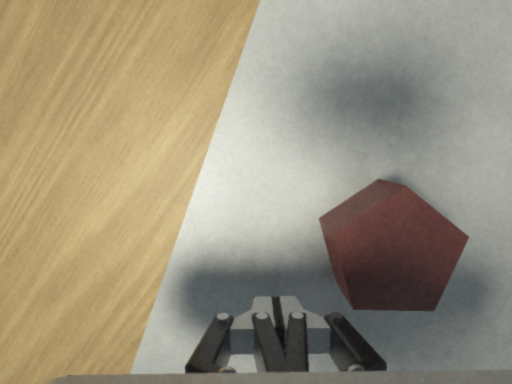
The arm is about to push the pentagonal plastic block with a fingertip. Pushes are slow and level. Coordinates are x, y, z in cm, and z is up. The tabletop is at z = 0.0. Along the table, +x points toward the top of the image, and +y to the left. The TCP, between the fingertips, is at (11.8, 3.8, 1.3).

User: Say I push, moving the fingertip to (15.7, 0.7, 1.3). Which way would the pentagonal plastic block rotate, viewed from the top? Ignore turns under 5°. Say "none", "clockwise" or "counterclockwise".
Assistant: clockwise

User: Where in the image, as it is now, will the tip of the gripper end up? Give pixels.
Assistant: (347, 222)

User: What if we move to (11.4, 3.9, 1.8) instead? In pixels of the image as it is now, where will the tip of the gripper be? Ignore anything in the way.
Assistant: (274, 321)

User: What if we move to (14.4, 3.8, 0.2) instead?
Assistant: (274, 244)
